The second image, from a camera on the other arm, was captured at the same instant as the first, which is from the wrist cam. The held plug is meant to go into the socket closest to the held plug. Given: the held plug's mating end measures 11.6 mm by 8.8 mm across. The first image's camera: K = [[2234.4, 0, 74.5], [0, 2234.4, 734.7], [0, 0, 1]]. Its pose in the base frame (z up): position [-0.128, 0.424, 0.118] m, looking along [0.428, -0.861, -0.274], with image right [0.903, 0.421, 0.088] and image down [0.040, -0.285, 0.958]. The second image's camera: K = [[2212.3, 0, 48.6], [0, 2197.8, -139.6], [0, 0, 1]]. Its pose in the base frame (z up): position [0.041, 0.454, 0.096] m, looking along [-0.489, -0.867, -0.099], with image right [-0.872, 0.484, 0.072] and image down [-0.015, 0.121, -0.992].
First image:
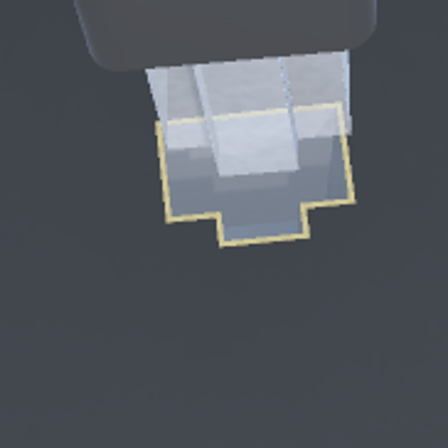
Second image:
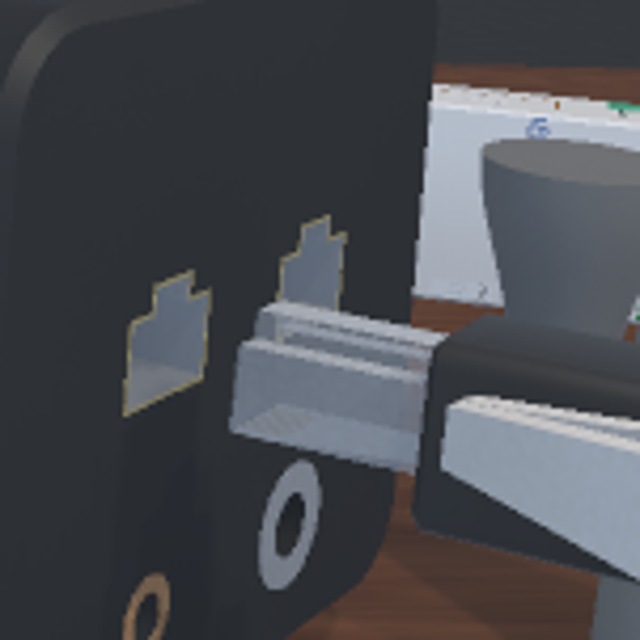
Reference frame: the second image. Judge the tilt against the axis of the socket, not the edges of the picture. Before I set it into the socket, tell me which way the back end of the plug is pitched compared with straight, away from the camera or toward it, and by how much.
Away from the camera by 7.1°
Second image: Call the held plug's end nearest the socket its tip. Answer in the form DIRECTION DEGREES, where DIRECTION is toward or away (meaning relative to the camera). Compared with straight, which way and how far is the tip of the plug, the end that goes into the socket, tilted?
toward 7.1
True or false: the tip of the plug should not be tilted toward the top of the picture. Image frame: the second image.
False
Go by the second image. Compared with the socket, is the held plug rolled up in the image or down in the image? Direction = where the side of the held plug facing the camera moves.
up
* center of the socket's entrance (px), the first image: (254, 162)
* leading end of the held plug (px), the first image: (258, 97)
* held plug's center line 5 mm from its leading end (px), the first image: (250, 54)
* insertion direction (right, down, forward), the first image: [0.05, 0.27, 0.96]
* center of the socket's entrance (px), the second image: (167, 351)
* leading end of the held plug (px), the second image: (258, 374)
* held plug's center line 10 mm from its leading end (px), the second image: (382, 402)
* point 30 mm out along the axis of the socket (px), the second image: (528, 448)
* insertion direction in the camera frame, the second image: [-0.84, -0.11, 0.54]
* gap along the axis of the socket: 8.1 mm
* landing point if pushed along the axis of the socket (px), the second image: (167, 350)
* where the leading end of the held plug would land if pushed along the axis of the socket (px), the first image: (254, 163)
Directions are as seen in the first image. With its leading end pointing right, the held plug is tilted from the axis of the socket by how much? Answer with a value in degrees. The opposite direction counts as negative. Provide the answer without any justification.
7.4
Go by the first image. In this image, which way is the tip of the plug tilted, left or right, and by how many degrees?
Right, 7.4 degrees
